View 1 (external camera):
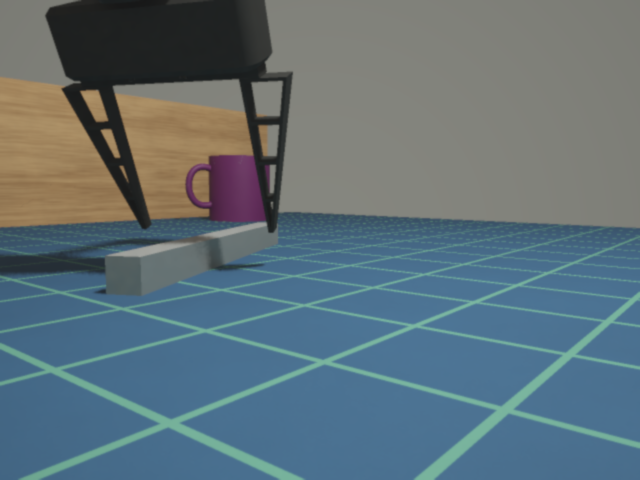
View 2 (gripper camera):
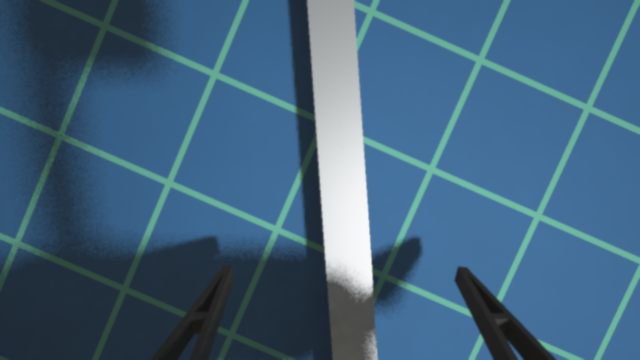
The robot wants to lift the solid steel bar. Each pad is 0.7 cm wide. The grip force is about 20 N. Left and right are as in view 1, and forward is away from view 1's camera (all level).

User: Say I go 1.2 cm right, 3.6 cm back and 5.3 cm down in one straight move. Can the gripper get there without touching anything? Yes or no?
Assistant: No
